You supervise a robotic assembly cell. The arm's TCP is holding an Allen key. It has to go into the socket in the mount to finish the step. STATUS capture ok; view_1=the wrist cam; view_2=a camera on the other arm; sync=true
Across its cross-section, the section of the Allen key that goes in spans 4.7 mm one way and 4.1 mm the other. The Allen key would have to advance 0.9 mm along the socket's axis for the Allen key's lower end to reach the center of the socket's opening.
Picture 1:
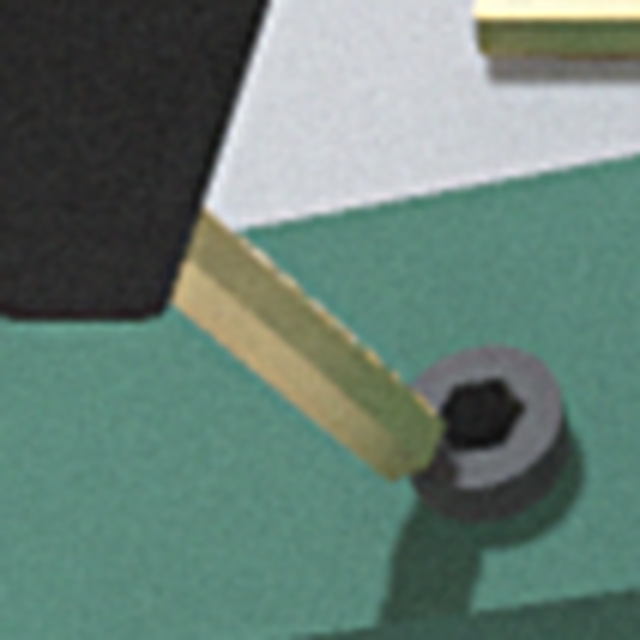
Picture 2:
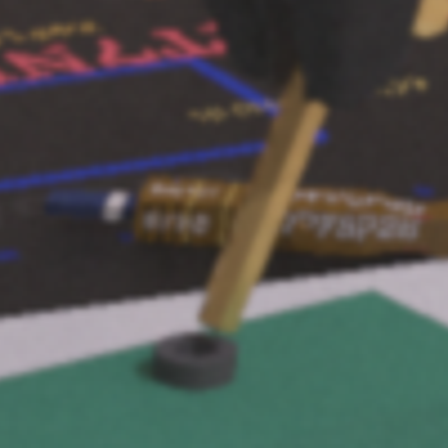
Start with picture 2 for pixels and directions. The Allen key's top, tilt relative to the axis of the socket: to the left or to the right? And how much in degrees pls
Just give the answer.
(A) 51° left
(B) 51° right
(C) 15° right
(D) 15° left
C

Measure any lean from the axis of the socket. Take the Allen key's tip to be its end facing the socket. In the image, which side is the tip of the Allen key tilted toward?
Left

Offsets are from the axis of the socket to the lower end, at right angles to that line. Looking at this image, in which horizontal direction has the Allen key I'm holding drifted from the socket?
To the right.

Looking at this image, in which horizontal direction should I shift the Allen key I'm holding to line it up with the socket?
To the left.

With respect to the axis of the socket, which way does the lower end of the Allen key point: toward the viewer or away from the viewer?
toward

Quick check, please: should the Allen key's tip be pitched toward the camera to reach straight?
No

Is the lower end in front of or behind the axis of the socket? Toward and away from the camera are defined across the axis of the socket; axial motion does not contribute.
behind

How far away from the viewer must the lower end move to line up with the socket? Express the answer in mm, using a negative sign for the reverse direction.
-3.5
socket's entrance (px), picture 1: (478, 415)
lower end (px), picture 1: (410, 444)
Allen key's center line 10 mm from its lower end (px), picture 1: (299, 348)
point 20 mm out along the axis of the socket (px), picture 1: (399, 140)
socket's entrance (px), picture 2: (196, 347)
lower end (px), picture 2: (215, 327)
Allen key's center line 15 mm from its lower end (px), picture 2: (270, 188)
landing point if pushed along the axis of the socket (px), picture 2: (214, 335)
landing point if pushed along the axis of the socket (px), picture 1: (413, 454)
